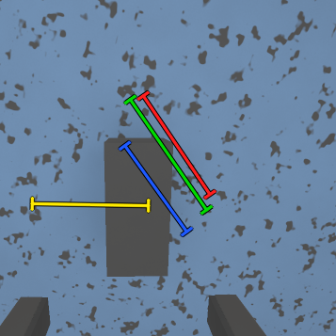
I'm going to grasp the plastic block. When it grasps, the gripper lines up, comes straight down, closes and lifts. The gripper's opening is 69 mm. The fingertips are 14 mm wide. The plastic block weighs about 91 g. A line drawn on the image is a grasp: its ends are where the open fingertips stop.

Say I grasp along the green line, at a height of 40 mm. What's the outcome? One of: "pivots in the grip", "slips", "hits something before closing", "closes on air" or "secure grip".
closes on air
